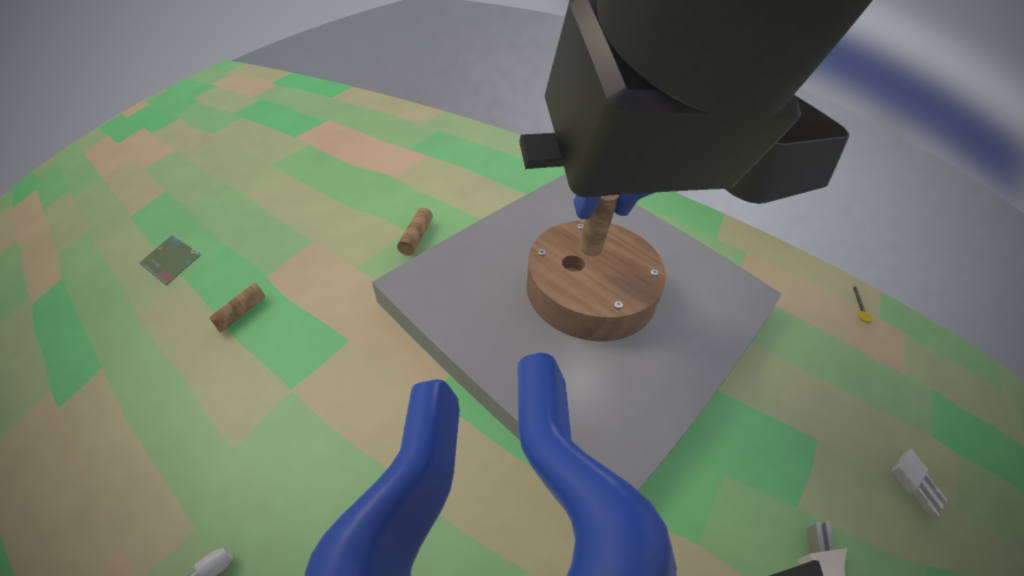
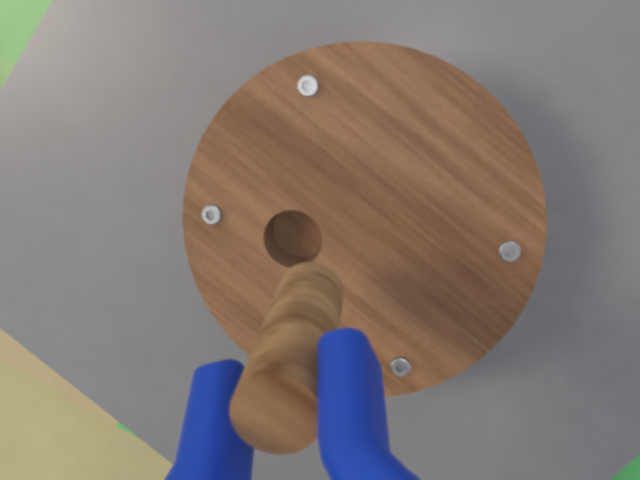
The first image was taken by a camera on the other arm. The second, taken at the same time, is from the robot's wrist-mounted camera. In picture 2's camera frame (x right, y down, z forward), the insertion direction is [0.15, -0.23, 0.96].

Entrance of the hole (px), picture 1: [573, 263]
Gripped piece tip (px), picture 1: [590, 247]
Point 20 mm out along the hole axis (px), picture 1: [577, 237]
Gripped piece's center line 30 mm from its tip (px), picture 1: [601, 208]
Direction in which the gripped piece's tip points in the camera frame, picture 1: [-0.06, 0.60, 0.80]
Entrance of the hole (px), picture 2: [292, 239]
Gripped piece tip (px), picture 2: [311, 292]
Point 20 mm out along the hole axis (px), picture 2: [273, 261]
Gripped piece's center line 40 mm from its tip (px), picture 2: [278, 406]
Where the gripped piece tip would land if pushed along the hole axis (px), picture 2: [324, 266]
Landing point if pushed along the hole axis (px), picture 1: [585, 272]
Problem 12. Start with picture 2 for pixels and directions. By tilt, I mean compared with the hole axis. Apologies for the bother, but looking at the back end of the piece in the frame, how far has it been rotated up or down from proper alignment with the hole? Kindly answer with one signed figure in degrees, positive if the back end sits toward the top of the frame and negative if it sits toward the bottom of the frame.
-6.5°
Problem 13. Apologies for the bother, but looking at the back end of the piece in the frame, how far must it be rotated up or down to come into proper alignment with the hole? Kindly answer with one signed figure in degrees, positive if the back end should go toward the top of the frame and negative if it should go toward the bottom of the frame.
+6.5°
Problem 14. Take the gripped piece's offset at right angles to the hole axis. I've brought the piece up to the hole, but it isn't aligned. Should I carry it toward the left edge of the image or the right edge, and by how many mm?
The left edge, 7.8 mm
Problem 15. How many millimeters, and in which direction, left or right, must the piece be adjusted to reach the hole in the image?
7.8 mm, left
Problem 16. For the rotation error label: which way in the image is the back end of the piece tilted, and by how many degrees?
Right, 2.5°
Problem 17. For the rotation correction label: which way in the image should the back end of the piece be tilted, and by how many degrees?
Left, 2.5°
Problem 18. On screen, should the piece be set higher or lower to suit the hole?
higher
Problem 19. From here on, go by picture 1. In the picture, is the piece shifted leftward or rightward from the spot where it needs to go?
It's shifted rightward.
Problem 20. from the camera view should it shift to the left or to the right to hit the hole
to the left
